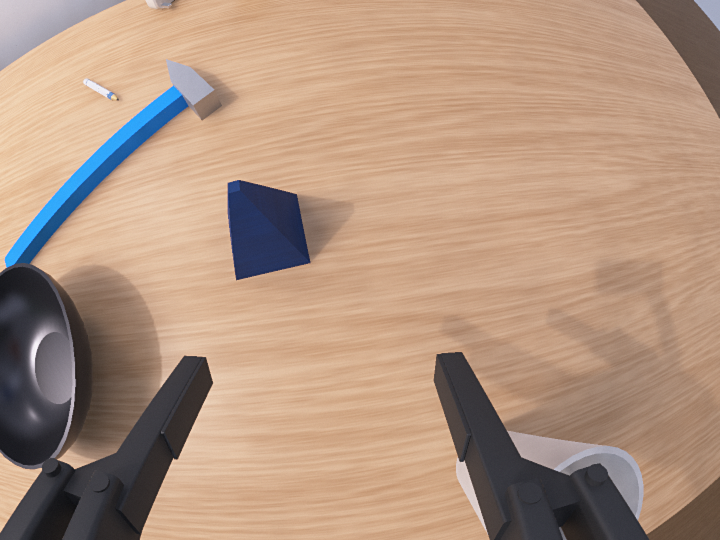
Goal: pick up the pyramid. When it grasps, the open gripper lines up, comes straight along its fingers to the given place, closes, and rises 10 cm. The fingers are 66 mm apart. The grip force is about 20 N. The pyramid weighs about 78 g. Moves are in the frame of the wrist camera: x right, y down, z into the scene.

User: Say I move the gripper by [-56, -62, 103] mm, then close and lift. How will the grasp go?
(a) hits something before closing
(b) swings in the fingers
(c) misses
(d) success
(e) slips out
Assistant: d

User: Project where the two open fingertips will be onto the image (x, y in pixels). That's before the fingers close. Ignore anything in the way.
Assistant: [195, 217] and [300, 210]

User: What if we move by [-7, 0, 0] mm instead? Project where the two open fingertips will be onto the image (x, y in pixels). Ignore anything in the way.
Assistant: [189, 367] and [410, 367]

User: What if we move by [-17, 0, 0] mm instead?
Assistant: [163, 365] and [376, 368]
